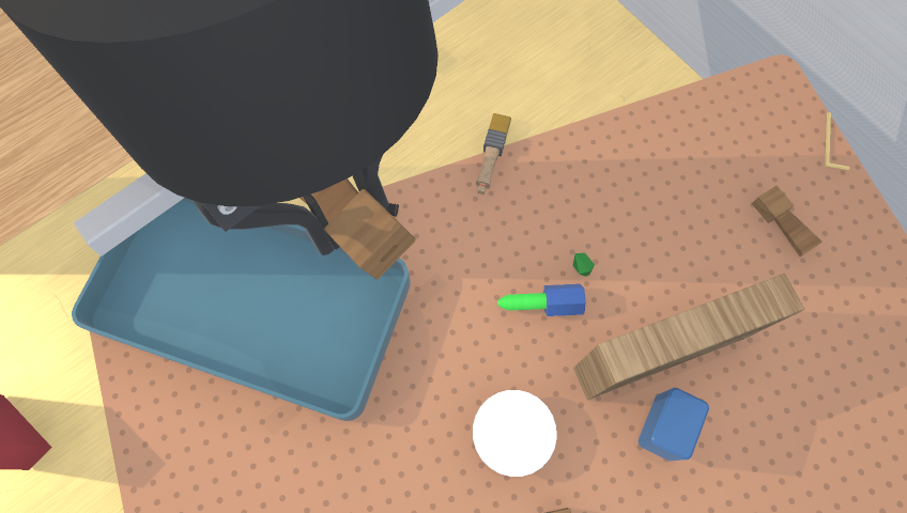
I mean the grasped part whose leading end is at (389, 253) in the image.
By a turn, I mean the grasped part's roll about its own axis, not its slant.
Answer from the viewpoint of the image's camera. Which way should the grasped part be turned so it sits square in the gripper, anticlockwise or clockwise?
clockwise
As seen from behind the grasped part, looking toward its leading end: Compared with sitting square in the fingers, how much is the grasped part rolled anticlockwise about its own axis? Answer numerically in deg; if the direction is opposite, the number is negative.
-14
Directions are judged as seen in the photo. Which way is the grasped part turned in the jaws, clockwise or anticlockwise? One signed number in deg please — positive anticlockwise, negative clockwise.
14
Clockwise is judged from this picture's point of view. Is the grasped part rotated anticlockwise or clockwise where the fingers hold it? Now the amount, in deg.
anticlockwise, 14°
